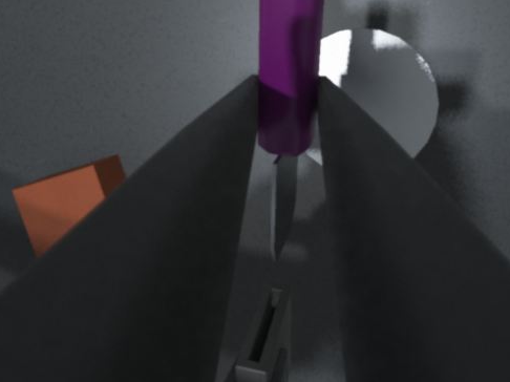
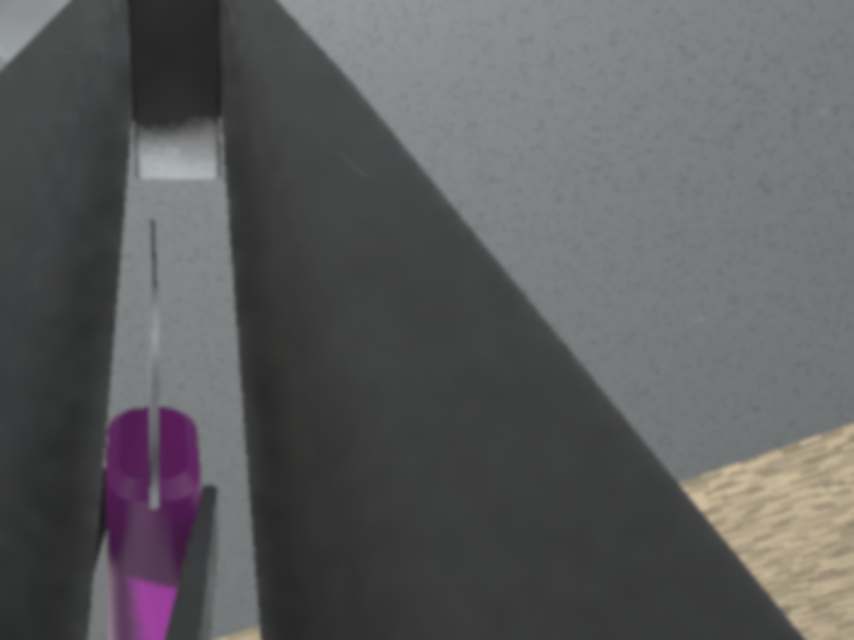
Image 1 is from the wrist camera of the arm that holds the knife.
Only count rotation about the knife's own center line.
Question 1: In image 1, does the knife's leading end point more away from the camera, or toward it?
away
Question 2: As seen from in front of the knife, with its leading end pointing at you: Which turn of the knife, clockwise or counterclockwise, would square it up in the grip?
clockwise
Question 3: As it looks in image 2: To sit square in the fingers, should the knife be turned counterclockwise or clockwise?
clockwise
